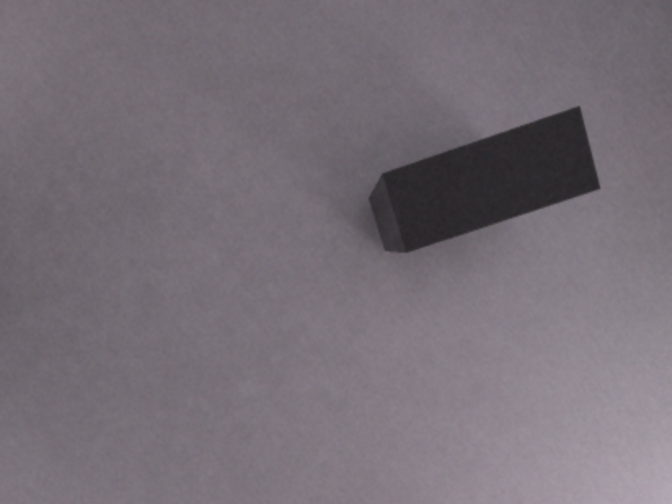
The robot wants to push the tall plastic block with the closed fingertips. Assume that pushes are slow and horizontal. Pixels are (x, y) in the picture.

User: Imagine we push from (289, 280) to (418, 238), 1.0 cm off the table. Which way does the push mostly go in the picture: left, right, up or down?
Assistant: right

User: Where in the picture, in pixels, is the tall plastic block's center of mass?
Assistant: (460, 194)

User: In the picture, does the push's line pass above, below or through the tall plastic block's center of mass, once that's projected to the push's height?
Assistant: Below it

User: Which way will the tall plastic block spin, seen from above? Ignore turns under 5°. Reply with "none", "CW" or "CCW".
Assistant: CCW
